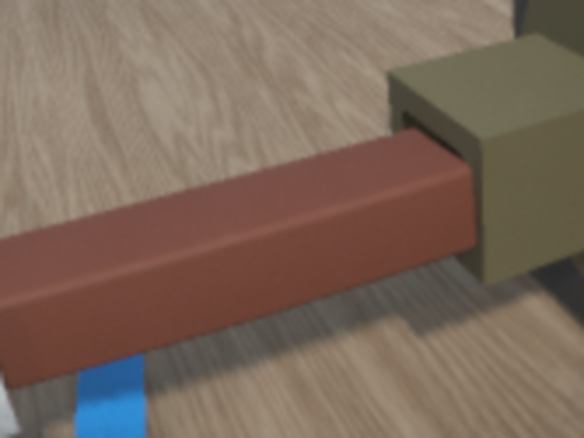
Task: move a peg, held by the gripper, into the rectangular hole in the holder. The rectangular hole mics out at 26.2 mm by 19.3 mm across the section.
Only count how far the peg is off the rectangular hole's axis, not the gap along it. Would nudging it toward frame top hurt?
No
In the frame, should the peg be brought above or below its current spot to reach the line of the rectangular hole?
Above
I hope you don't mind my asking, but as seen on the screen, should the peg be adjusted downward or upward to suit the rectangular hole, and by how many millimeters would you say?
Upward, 3 mm
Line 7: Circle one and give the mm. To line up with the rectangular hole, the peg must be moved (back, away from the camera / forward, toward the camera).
Back, away from the camera, 4 mm
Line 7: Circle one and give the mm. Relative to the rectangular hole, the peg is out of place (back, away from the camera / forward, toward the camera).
Forward, toward the camera, 4 mm
